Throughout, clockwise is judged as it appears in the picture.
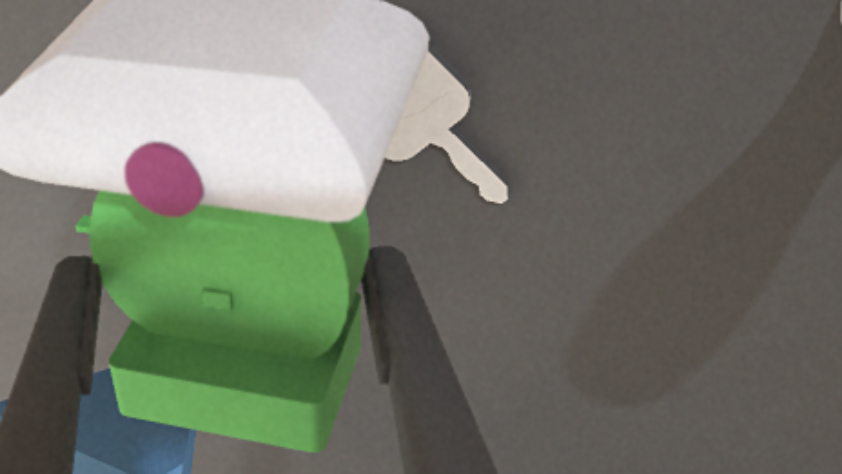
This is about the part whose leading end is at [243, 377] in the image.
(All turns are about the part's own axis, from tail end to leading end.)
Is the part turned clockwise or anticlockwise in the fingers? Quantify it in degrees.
Clockwise, 20°
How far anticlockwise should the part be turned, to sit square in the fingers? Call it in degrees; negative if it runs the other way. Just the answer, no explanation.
20
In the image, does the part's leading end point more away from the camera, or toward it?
Away
